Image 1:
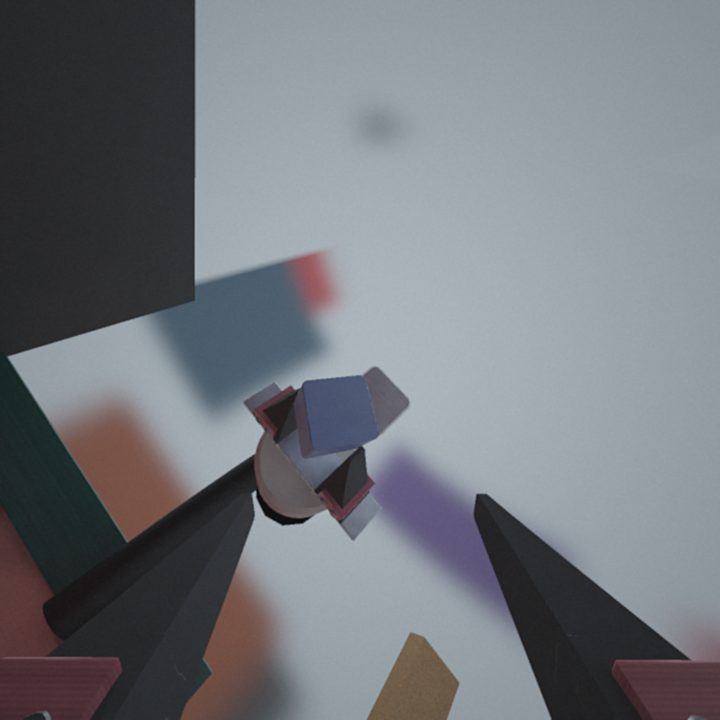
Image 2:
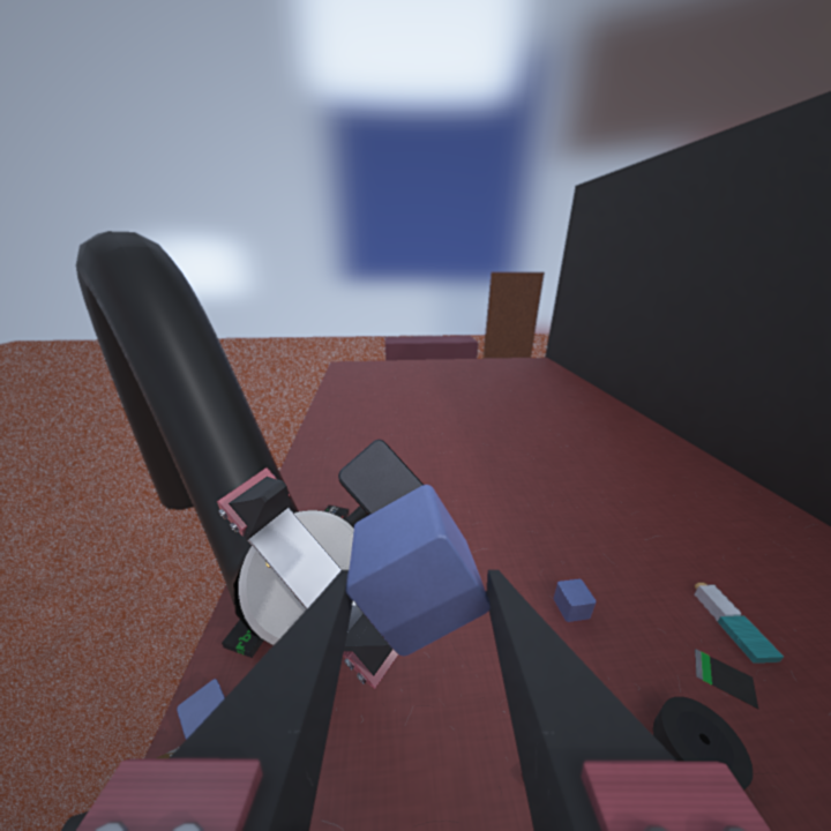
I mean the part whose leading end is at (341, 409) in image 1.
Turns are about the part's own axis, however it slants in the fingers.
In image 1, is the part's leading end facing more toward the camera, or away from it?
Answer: Toward
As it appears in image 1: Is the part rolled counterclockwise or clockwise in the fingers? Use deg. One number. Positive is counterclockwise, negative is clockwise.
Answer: -29
